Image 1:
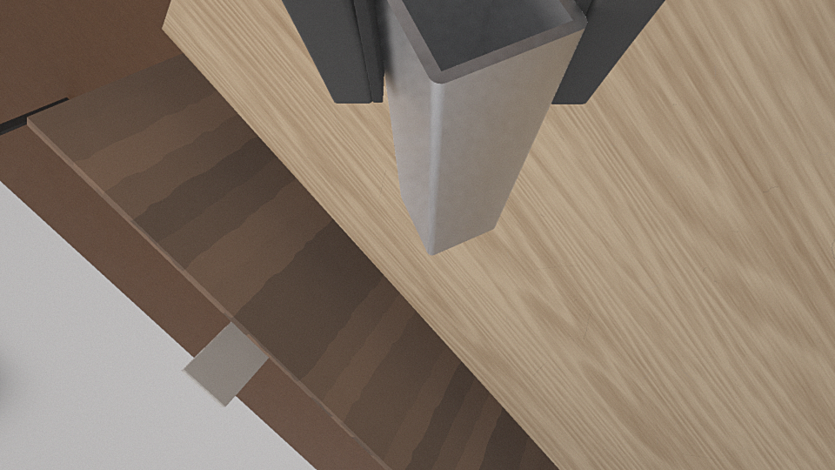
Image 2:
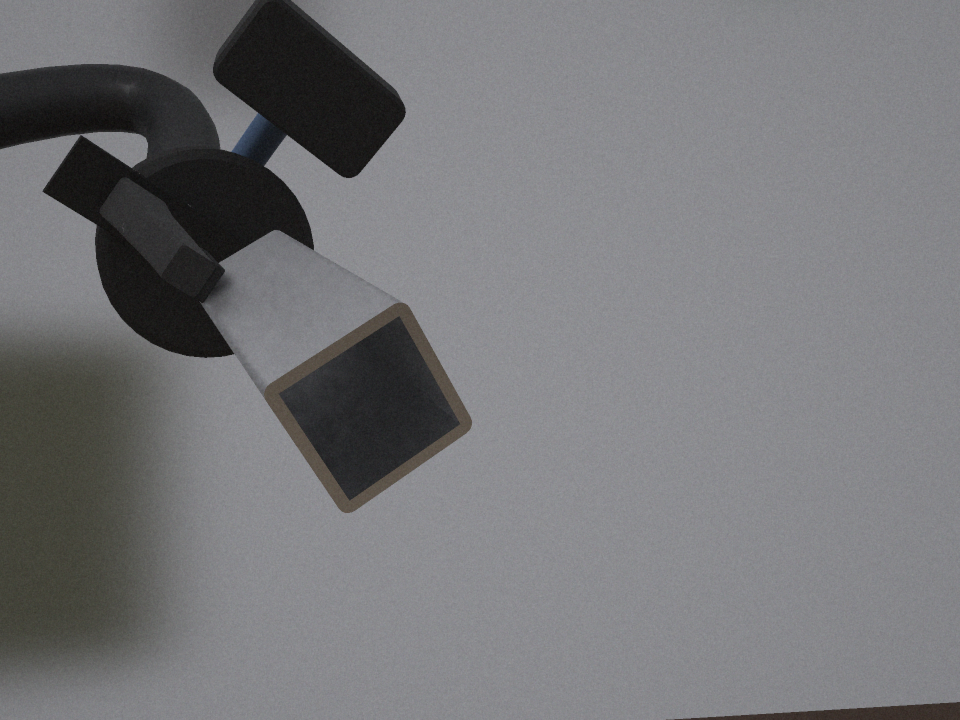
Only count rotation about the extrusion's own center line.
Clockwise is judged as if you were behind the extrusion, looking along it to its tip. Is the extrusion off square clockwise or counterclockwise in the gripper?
Counterclockwise

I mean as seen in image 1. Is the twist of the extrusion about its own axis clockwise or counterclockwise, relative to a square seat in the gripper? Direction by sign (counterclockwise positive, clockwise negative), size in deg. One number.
25

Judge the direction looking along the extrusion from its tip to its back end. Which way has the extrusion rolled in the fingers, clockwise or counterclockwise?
Clockwise
